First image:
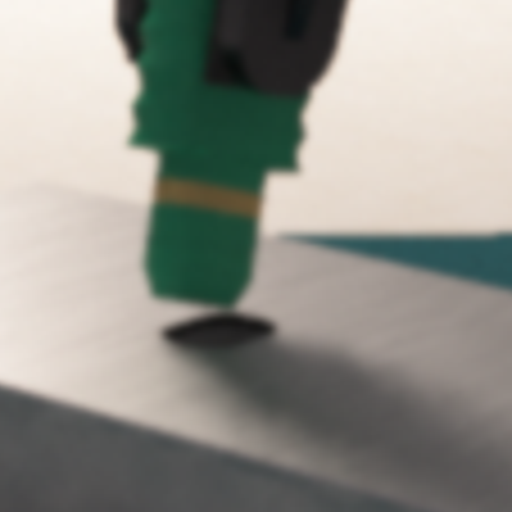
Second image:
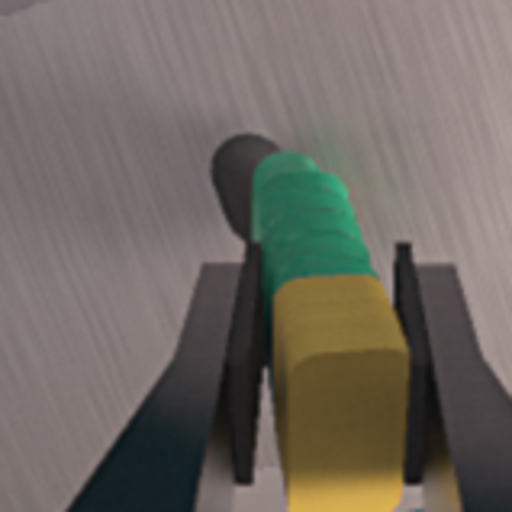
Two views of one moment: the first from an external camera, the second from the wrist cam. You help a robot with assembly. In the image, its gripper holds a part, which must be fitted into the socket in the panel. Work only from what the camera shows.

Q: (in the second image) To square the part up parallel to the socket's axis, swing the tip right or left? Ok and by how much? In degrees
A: right, 12°

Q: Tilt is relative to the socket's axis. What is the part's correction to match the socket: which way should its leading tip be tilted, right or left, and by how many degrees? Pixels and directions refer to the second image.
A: Right, 12 degrees
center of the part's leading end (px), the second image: (282, 187)

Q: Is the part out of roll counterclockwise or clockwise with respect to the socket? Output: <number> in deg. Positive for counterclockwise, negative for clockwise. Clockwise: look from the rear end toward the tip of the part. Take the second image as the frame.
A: -19
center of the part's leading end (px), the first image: (193, 304)

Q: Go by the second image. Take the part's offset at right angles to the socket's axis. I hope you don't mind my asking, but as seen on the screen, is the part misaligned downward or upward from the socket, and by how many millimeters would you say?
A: Upward, 1.4 mm

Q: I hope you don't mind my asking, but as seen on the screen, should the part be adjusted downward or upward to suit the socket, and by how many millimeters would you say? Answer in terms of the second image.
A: Downward, 1.4 mm
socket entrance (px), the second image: (256, 191)
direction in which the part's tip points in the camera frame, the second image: [-0.16, -0.38, 0.91]
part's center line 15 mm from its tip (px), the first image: (207, 200)
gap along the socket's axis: 2.8 mm
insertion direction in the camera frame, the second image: [0.05, -0.13, 0.99]
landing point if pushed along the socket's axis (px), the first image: (191, 323)

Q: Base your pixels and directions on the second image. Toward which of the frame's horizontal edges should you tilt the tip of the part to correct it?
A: Toward the bottom edge

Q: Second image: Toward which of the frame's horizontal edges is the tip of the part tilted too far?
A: Toward the top edge

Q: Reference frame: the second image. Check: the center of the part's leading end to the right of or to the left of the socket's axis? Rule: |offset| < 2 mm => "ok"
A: right

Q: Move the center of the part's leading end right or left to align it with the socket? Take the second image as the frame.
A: left

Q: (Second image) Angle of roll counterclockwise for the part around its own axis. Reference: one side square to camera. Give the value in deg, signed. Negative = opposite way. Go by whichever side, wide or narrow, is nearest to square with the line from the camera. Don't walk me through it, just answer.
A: -13
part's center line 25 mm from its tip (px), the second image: (304, 272)

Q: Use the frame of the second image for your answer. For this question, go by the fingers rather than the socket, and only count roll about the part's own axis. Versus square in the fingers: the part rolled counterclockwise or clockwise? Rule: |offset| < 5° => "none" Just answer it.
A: none
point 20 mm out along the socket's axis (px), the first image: (227, 193)
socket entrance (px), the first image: (218, 330)
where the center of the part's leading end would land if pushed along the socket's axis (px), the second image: (284, 183)

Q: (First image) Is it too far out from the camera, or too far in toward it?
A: Too far out from the camera, 2.8 mm.

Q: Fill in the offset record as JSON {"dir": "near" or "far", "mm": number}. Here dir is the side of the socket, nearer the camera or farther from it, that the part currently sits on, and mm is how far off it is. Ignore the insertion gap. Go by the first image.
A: {"dir": "far", "mm": 2.8}
